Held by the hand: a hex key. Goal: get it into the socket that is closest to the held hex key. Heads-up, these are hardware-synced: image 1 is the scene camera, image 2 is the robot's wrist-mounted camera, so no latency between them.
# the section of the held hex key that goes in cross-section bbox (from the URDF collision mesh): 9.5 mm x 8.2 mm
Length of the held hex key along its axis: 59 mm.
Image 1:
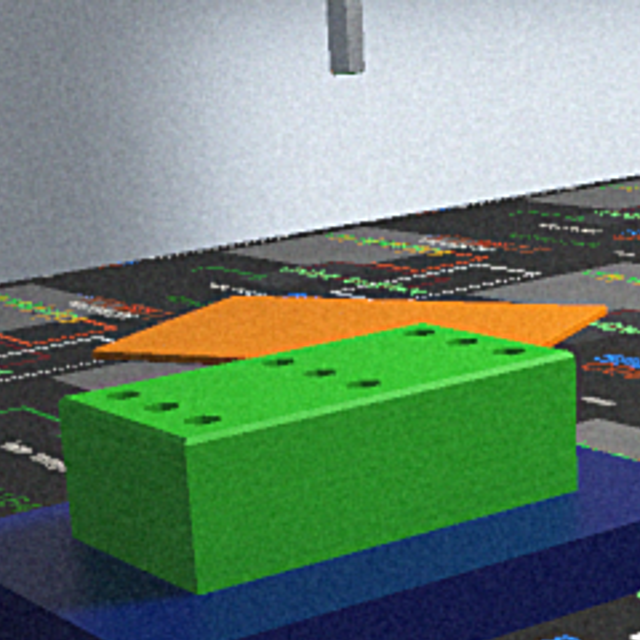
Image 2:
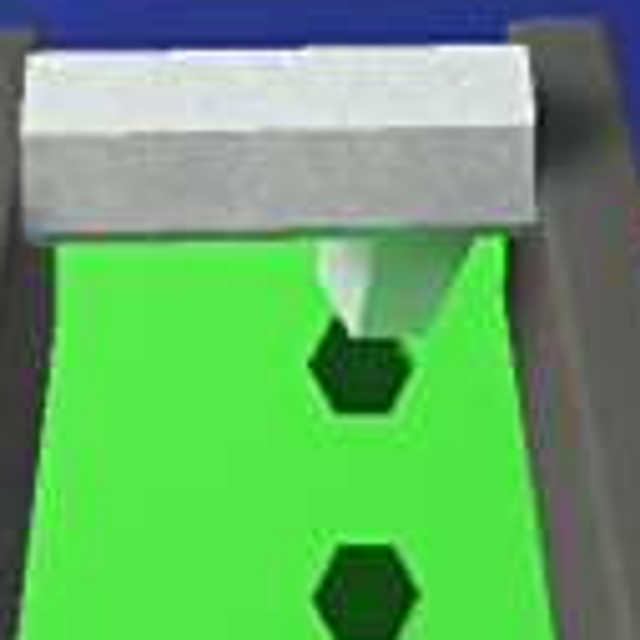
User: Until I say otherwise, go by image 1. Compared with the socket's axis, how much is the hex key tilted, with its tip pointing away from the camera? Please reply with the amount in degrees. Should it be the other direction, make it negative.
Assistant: 0
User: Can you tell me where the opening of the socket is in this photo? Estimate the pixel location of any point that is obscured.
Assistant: (363, 384)
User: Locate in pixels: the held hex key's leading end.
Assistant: (347, 73)
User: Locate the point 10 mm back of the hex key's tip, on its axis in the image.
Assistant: (345, 31)
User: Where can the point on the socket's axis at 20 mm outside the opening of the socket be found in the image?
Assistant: (359, 307)
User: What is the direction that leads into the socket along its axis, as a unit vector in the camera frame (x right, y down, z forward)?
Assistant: [0.07, 0.94, 0.34]
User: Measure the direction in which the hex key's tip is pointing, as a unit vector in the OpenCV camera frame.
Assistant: [0.07, 0.94, 0.34]
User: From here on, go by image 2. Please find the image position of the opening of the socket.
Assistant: (361, 363)
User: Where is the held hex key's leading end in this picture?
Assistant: (388, 273)
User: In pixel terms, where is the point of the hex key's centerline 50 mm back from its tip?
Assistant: (423, 156)
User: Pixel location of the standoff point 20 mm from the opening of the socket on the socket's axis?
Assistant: (368, 345)
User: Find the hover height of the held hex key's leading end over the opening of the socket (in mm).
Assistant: 77.4 mm
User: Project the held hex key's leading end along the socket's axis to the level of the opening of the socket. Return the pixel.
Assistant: (358, 364)
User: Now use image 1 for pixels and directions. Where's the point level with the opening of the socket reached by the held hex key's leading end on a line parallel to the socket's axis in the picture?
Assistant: (364, 383)
